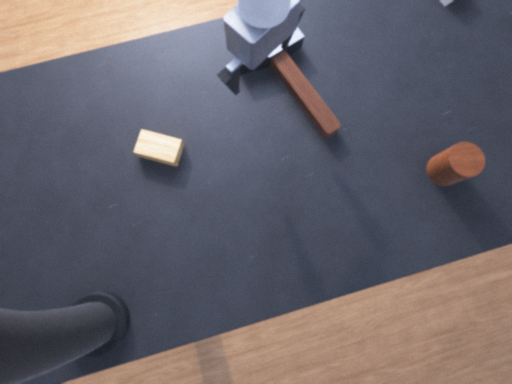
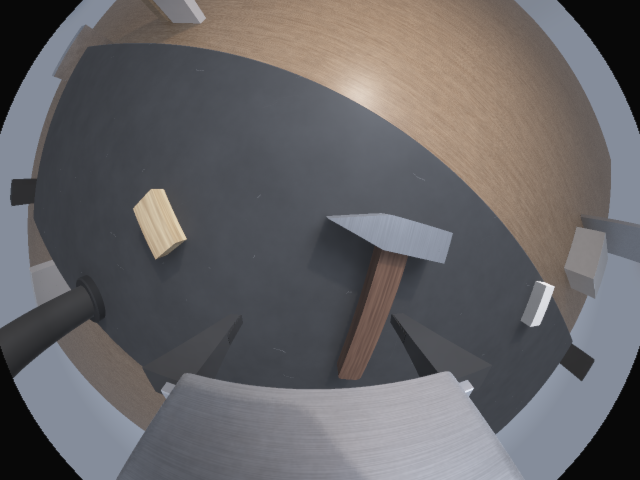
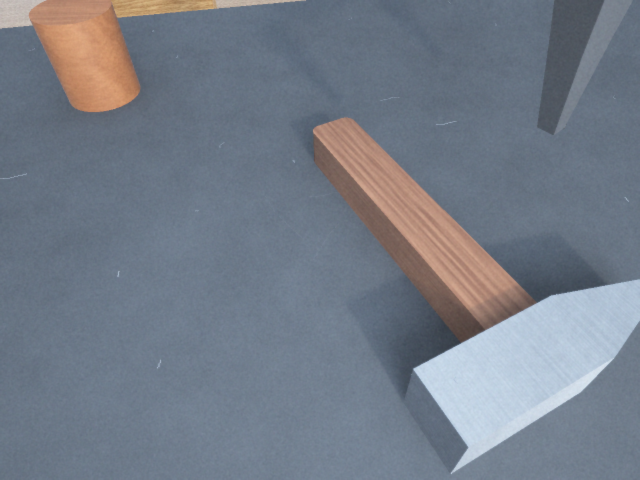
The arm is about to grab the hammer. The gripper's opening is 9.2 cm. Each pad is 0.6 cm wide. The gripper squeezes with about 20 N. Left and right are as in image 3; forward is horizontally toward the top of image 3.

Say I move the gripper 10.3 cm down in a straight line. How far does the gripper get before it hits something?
About 7.0 cm
